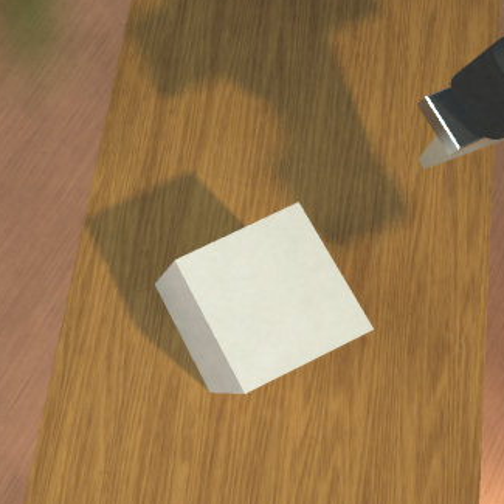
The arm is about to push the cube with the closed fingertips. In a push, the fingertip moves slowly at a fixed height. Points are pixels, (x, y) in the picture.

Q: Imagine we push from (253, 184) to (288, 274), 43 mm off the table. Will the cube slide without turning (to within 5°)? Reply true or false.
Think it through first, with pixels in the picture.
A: In the picture, it goes mostly down.
The center of mass is at (251, 304). Projected to the push's height, it's at (258, 300).
The push's line passes right of the center of mass.
Pushing down, right of the center of mass, turns it clockwise.
Answer: false
